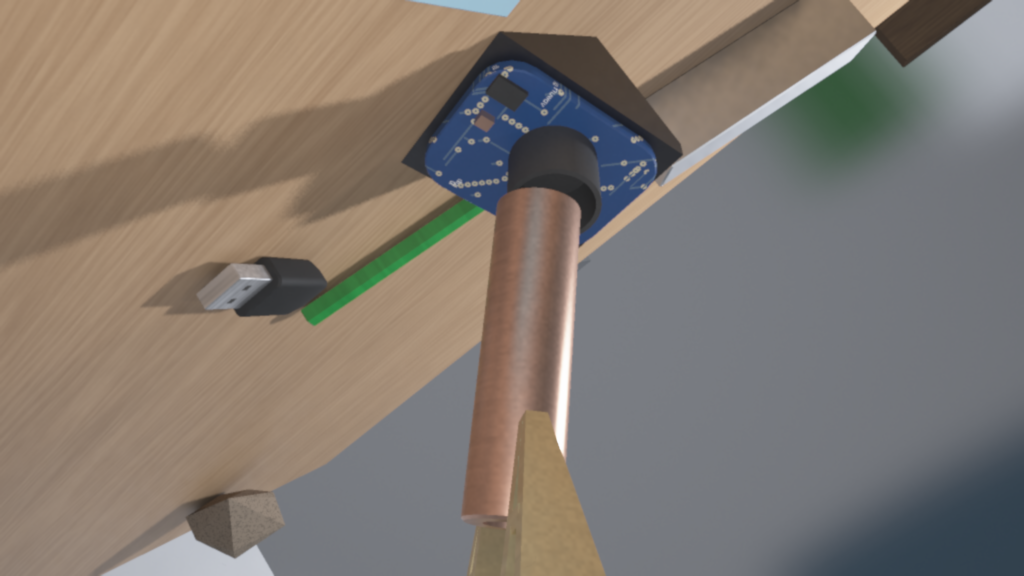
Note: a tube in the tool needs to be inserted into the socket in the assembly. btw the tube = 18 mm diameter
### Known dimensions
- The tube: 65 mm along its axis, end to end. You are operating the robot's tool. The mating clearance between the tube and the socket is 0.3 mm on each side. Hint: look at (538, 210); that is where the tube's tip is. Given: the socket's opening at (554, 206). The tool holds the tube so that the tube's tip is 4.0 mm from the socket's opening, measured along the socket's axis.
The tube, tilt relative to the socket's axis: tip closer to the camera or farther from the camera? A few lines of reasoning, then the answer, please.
Tip at (538, 210)
30 mm back along its center line: (527, 341)
If it were straight, that would be at (539, 318)
The difference has a component of 28.7 px farther from the camera
At about 3.26 px/mm, that's 28.7 / 3.26 = 8.8 mm
Its rear end leans asin(8.8 / 30) = 17° that way, so its tip points closer to the camera
So: Closer

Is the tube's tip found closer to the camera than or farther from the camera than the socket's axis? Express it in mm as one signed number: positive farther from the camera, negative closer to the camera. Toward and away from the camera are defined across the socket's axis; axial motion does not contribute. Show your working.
Tip at (538, 210), socket at (554, 206)
Gap along the axis ≈ 4.0 mm
Pushed straight in, it lands at (538, 198)
Its miss has a component of 8.6 px closer to the camera
Scale that way ≈ 3.45 px/mm
Offset = 8.6 / 3.45 = 2.5 mm
So: -2.5

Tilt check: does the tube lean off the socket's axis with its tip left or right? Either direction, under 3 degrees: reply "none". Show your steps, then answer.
Tip at (538, 210)
30 mm back along its center line: (527, 341)
If it were straight, that would be at (539, 318)
The difference has a component of 13.7 px left
At about 5.2 px/mm, that's 13.7 / 5.2 = 2.6 mm
Its rear end leans asin(2.6 / 30) = 5° that way, so its tip points right
So: Right
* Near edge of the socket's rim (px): (553, 173)
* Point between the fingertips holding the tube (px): (513, 451)
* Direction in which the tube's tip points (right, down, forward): [0.09, -0.91, 0.42]
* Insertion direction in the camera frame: [0.02, -0.74, 0.67]
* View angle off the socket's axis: 41 degrees
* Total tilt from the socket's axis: 18 degrees
